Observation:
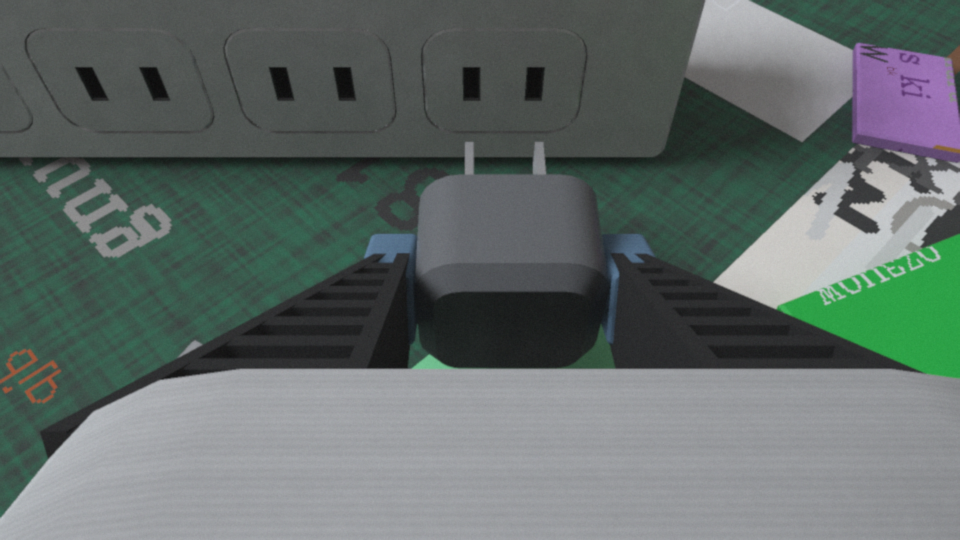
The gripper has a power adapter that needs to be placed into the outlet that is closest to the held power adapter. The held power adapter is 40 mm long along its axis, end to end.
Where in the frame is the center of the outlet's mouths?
x=503, y=84
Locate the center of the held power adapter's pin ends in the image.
x=503, y=153
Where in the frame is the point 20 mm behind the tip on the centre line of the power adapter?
x=506, y=235
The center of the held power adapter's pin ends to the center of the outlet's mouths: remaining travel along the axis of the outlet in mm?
20.1 mm
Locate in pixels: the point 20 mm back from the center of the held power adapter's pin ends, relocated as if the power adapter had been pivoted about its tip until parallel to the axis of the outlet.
x=506, y=235
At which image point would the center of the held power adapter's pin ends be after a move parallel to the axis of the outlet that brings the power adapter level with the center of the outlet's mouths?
x=501, y=84
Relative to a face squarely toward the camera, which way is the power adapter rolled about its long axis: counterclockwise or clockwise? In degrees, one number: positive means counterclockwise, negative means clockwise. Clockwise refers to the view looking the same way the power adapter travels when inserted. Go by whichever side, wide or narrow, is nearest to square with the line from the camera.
-3.5
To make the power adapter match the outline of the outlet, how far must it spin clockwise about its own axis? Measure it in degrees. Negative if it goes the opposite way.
0.0
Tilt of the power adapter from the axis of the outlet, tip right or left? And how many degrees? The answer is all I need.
0.1 deg left
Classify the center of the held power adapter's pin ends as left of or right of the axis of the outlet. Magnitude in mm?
0.4 mm left
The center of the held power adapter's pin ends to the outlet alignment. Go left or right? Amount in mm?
0.4 mm right
